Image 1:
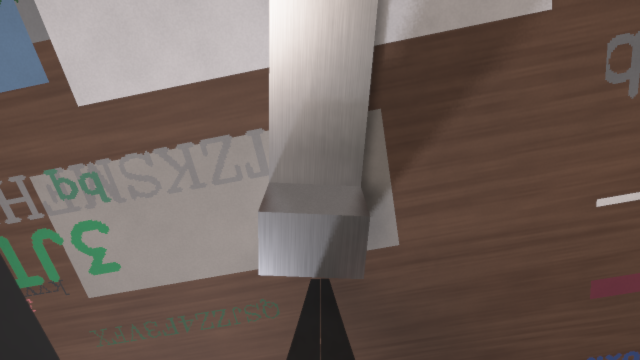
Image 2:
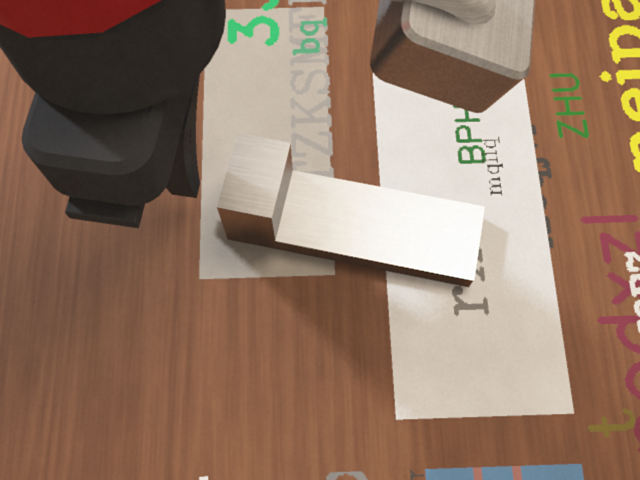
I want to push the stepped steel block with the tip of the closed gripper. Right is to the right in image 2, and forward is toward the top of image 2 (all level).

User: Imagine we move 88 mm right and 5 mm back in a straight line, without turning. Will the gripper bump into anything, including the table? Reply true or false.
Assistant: true
